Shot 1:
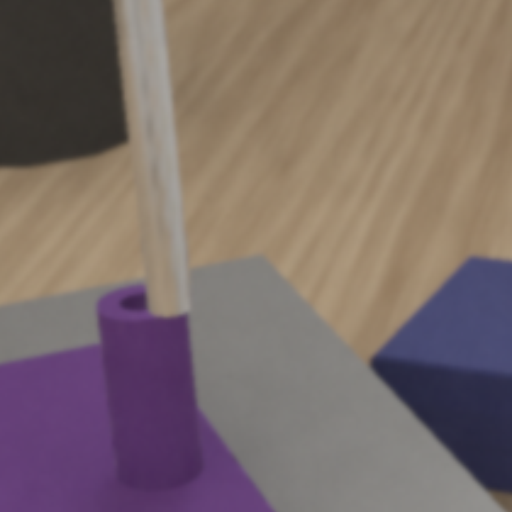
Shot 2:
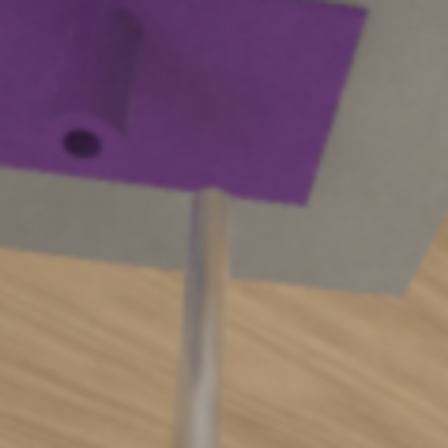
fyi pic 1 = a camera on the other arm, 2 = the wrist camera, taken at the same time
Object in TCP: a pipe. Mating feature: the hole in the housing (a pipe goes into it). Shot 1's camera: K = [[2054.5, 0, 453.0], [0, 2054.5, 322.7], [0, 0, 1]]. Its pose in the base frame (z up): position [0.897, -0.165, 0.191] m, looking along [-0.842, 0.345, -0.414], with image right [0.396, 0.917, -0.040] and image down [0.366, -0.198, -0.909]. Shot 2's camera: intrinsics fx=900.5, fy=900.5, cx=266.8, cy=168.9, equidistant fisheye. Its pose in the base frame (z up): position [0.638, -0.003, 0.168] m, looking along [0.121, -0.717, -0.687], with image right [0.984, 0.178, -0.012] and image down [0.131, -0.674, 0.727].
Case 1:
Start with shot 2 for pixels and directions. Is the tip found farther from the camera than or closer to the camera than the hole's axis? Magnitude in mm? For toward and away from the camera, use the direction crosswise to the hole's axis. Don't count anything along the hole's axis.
farther, 0.5 mm
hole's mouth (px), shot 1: (141, 301)
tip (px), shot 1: (170, 307)
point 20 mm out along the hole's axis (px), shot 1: (126, 172)
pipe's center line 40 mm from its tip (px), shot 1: (140, 20)
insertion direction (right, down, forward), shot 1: [0.04, 0.91, 0.41]
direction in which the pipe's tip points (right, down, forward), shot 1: [0.04, 0.91, 0.41]
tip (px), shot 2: (212, 202)
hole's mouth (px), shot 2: (82, 144)
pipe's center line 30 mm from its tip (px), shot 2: (200, 377)
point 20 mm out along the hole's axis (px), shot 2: (60, 246)
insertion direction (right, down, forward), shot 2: [0.01, -0.73, 0.69]
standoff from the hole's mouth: 7.5 mm
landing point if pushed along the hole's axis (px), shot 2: (214, 165)
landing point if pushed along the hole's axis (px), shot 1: (176, 357)
